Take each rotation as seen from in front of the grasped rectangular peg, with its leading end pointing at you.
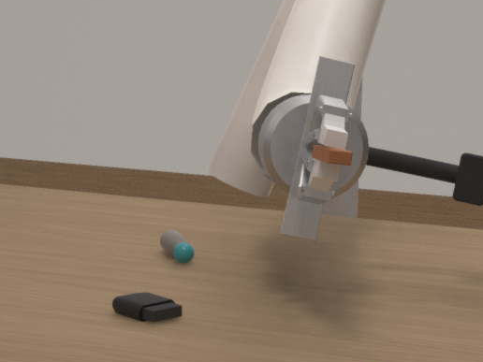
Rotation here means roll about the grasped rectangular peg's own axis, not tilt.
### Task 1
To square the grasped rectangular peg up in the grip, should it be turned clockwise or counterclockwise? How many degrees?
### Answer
Clockwise, 6°
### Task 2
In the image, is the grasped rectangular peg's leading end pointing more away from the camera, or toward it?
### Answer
Toward
